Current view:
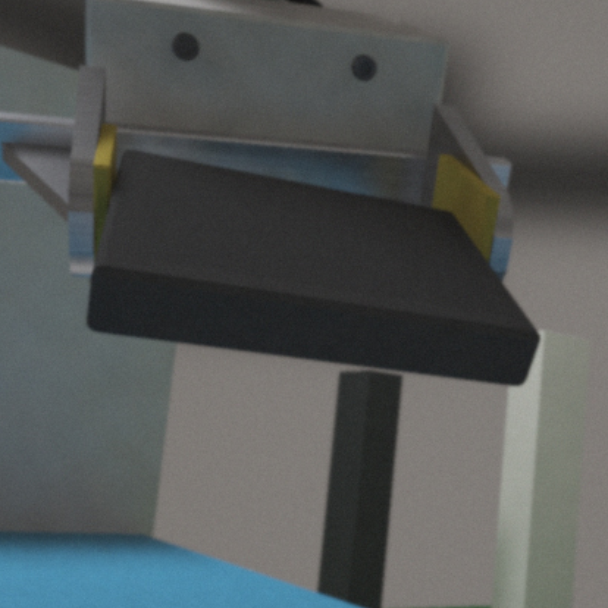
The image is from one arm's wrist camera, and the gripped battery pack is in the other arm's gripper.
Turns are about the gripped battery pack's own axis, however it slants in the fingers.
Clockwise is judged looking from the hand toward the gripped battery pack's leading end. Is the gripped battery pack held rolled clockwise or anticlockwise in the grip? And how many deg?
anticlockwise, 6°
